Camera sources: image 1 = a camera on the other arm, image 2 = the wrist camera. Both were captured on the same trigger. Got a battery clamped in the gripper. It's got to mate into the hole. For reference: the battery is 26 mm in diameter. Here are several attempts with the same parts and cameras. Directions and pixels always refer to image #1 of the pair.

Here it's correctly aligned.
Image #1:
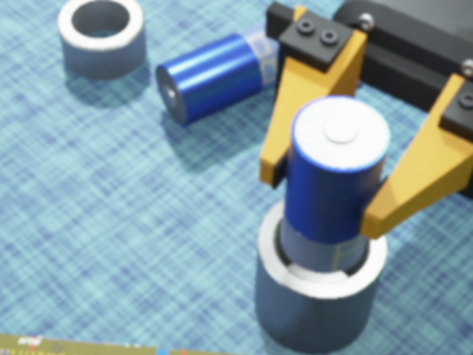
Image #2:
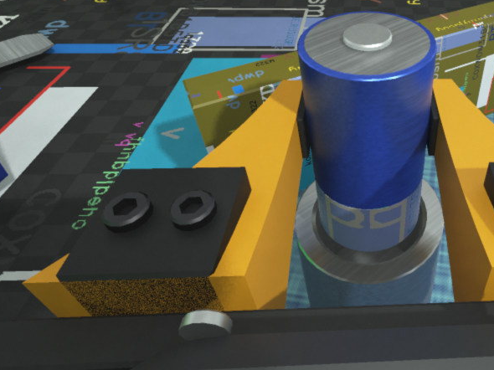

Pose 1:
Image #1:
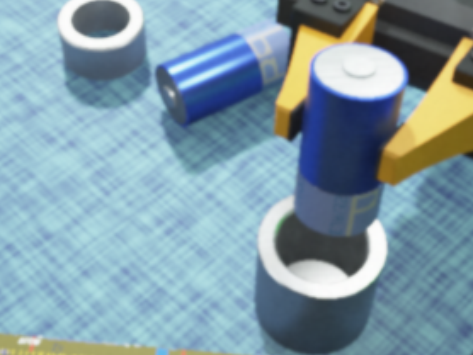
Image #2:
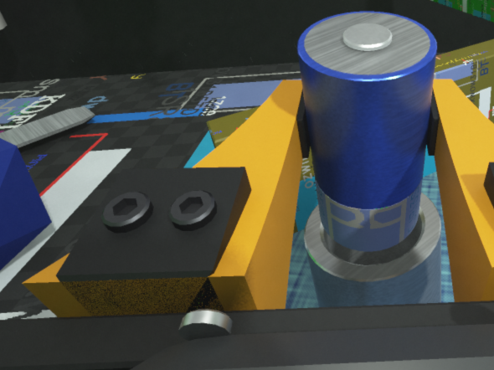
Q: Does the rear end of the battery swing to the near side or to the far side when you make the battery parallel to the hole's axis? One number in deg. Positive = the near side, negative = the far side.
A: 11

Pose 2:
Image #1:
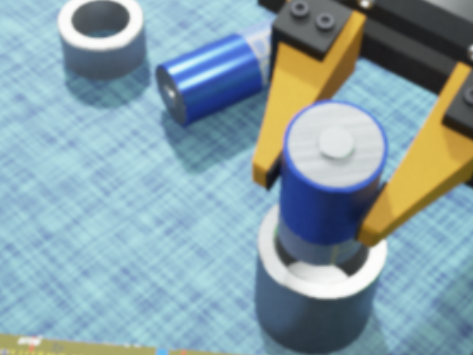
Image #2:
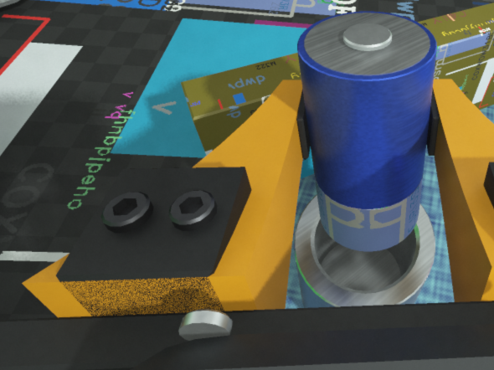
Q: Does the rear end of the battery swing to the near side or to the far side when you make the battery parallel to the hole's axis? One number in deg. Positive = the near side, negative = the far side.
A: -11

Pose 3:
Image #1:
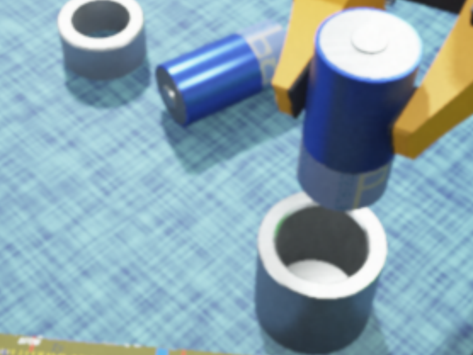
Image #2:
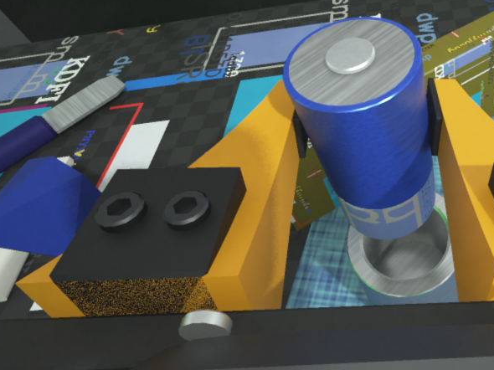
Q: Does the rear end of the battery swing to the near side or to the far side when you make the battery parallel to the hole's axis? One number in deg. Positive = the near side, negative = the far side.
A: 2

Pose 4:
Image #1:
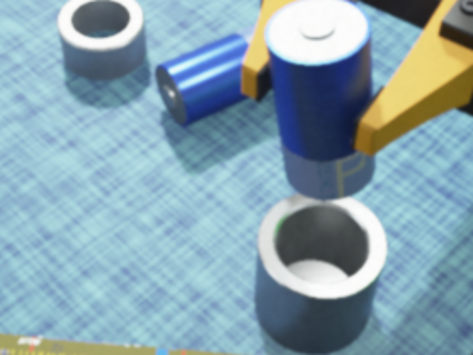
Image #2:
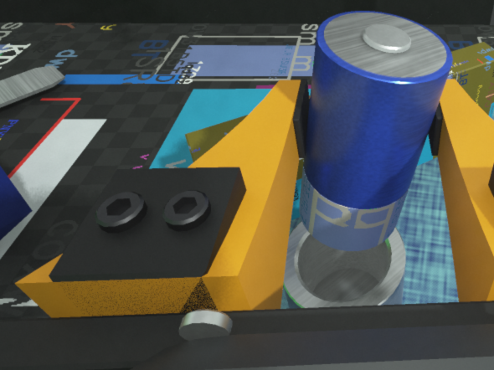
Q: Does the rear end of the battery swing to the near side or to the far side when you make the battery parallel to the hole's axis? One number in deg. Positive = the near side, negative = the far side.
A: 3
